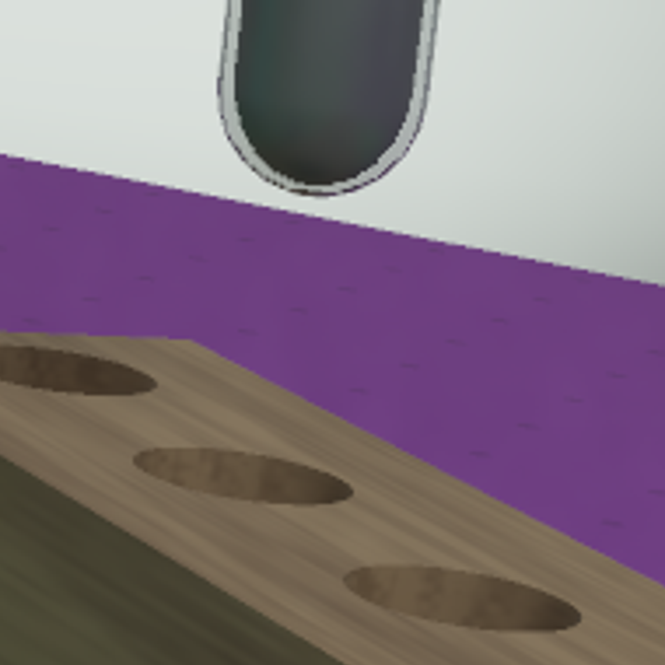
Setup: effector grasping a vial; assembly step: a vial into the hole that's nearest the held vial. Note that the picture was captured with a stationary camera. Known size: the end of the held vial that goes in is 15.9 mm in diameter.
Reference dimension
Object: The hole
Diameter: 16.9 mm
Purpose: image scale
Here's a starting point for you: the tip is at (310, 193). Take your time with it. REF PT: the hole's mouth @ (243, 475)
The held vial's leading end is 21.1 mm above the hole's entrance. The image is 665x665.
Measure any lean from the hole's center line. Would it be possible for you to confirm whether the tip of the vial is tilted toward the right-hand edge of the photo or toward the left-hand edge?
It is tilted toward the right-hand edge.
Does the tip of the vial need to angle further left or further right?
Further left
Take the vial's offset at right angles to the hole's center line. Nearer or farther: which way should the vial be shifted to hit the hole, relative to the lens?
Nearer
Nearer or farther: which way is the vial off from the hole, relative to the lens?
Farther
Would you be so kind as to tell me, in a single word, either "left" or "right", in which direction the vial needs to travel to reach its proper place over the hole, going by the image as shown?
left
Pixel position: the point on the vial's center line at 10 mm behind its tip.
(326, 62)
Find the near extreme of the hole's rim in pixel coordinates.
(238, 499)
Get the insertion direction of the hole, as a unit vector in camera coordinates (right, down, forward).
[-0.12, 0.95, 0.30]
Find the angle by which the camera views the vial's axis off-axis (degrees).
81
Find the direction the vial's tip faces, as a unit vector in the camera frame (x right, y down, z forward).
[-0.08, 0.95, 0.29]
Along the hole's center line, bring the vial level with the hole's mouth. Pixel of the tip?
(265, 462)
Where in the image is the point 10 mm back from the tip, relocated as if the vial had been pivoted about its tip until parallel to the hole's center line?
(332, 62)
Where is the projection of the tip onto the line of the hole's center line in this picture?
(288, 203)
